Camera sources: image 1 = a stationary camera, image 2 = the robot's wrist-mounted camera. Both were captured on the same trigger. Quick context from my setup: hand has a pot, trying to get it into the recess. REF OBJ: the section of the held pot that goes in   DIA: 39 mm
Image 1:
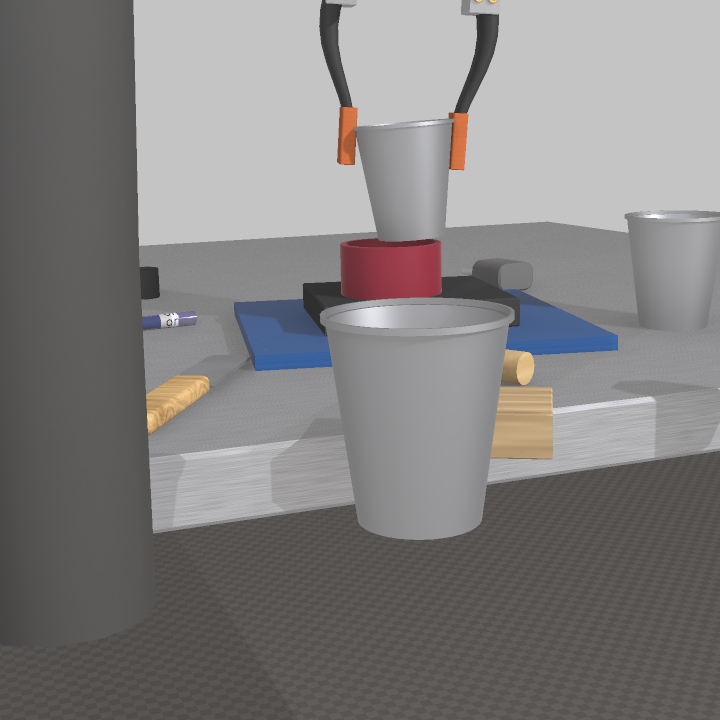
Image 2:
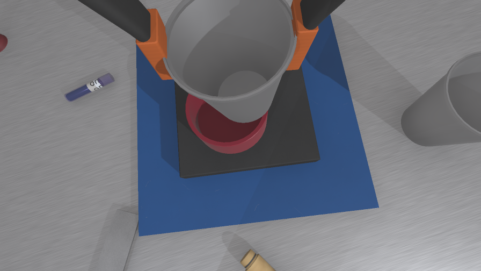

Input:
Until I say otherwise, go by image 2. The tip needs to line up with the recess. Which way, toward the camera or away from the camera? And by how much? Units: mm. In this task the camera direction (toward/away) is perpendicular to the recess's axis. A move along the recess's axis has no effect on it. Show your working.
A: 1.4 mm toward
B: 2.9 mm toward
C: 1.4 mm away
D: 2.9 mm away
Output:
Image 2: tip at (244, 95), recess at (226, 105)
Image 1: tip at (411, 236), recess at (390, 242)
Let g be the gap along the axis, d the offset away from image 2's camera, and s the offset to the right in image 2
s ≈ 13.8 mm
In image 2 it looks 2.2 mm out along the axis: 0.38 g + 0.92 d - 0.1 s = 2.2
In image 1 it looks 3.1 mm out along the axis: 0.99 g + 0.1 d + 0.03 s = 3.1
Solving: g = 2.4 mm, d = 2.9 mm
Answer: B

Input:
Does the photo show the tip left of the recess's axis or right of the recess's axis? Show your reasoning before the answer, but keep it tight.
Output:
Tip at (244, 95), recess at (226, 105)
Gap along the axis ≈ 2.4 mm
Pushed straight in, it lands at (244, 97)
Its miss has a component of 19.6 px right
Scale that way ≈ 1.43 px/mm
Offset = 19.6 / 1.43 = 13.7 mm
Answer: right
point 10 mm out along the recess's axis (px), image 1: (390, 225)
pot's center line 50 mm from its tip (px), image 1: (405, 150)
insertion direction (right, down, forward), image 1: [0.02, 0.98, 0.20]
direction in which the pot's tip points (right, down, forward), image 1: [0.08, 0.97, 0.21]
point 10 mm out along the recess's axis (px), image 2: (224, 99)
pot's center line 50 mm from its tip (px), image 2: (232, 55)
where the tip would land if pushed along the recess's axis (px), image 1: (411, 240)

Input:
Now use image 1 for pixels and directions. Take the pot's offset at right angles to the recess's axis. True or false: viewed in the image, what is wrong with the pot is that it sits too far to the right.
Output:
True
